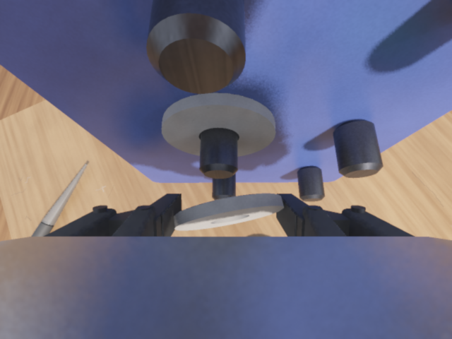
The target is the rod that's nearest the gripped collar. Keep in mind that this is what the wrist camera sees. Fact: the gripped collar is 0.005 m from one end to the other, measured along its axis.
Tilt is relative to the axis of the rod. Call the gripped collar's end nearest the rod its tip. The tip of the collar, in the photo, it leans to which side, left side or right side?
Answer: left
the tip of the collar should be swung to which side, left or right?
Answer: right
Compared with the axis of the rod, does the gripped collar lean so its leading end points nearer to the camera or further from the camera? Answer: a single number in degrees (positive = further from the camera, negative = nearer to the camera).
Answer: 1
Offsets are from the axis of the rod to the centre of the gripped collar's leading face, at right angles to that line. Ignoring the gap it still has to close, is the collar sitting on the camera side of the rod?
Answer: No
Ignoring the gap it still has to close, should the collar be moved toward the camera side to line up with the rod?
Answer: Yes
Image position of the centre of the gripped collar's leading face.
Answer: (228, 208)
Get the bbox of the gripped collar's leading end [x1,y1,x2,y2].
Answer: [173, 192, 280, 220]
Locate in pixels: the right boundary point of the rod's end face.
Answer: (233, 174)
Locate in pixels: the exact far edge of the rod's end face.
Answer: (218, 178)
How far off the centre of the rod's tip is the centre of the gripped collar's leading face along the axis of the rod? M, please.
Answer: 0.0121 m
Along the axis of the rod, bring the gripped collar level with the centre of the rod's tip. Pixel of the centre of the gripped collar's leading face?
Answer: (228, 182)
